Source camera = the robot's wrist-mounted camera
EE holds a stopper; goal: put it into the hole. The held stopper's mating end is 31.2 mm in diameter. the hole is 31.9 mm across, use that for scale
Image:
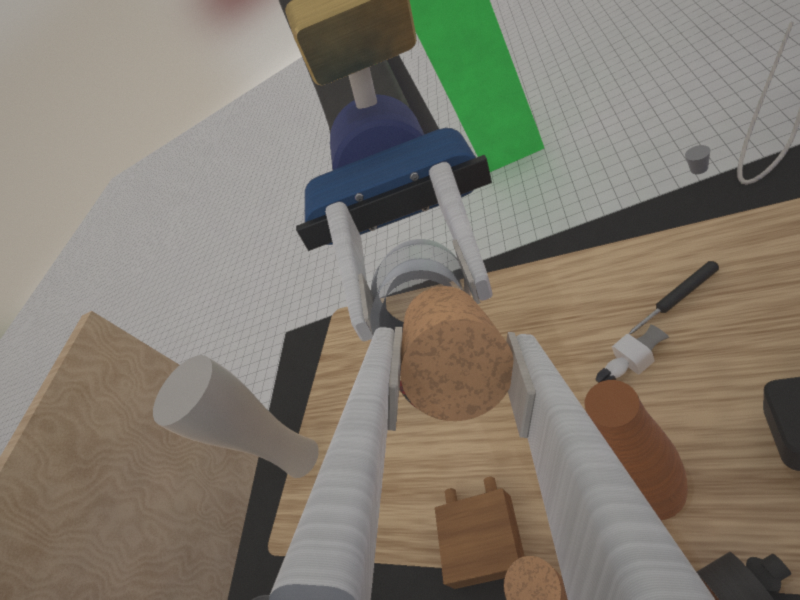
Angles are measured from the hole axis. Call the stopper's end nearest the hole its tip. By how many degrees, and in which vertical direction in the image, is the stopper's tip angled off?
9° up
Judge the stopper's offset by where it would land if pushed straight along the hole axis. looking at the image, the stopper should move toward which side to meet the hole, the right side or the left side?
the left side
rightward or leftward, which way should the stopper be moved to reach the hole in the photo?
leftward
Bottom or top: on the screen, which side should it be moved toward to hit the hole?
bottom
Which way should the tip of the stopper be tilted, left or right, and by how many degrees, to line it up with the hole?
Right, 4 degrees
